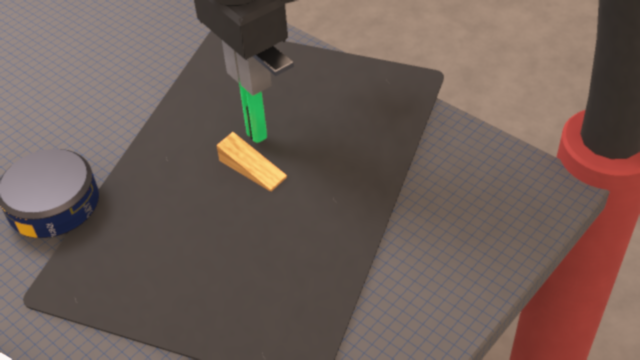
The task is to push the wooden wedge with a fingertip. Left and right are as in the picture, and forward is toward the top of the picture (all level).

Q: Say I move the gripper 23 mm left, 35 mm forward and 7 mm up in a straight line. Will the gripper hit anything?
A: No
